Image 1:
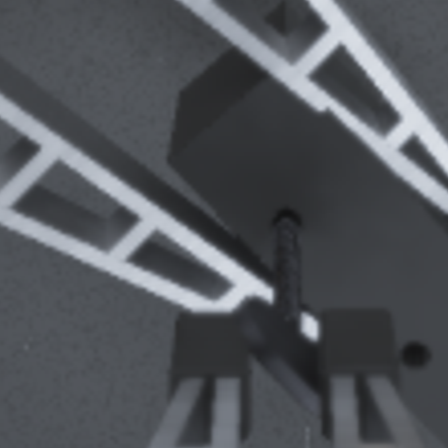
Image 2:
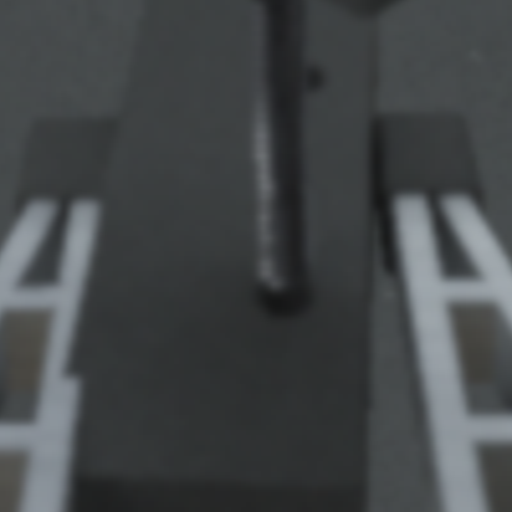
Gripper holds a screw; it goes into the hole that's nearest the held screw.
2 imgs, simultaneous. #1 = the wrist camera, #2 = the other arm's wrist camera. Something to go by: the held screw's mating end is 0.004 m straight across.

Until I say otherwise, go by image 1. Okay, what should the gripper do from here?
It's lined up and straight, so push it straight in.

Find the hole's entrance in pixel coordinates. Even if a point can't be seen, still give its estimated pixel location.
(286, 224)

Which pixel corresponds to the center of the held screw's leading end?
(286, 231)

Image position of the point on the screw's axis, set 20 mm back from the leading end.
(287, 298)

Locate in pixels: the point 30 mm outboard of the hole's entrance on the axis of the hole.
(287, 327)

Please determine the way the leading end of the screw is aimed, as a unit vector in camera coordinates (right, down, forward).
[-0.02, -0.27, 0.96]

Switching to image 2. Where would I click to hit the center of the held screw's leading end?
(284, 272)

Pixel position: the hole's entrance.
(285, 295)

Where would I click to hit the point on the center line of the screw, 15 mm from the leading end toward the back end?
(281, 117)

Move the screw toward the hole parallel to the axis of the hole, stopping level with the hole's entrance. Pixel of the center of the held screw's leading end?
(285, 295)

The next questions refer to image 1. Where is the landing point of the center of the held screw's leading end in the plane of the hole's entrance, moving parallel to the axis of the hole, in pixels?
(286, 224)
